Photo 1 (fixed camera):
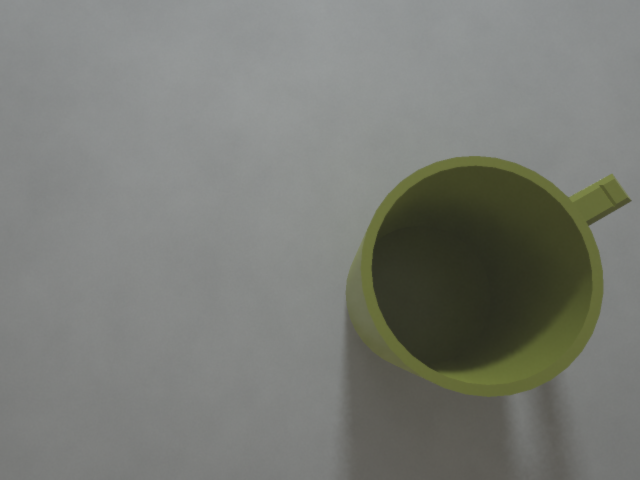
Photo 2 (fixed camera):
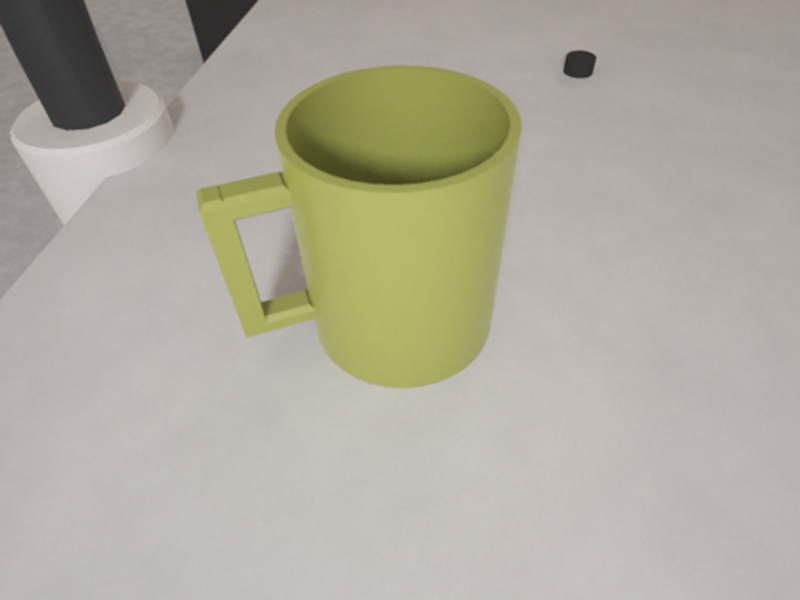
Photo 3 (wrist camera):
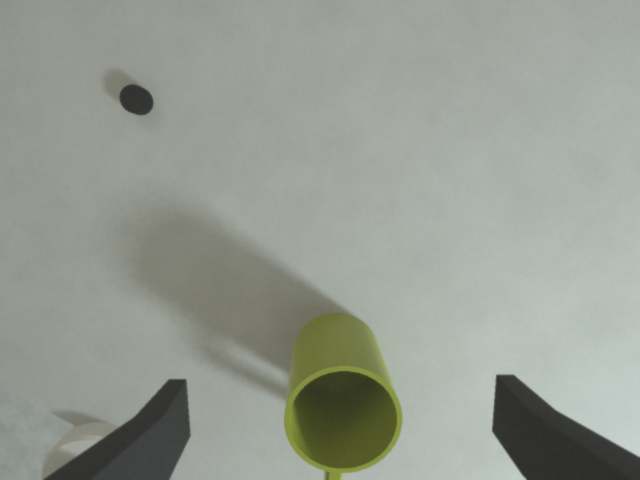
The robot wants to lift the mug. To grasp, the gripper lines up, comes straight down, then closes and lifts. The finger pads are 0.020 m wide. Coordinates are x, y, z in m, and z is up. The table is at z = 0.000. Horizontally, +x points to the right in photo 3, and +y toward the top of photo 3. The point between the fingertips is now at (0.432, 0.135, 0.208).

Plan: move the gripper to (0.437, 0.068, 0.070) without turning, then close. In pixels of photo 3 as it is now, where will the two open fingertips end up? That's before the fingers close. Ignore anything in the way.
(266, 374) and (403, 372)

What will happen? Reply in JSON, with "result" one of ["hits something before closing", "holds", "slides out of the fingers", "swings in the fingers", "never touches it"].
{"result": "holds"}

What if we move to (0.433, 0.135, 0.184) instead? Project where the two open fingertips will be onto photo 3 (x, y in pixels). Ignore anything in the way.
(212, 369) and (467, 366)

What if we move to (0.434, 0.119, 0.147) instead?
(235, 359) and (435, 357)
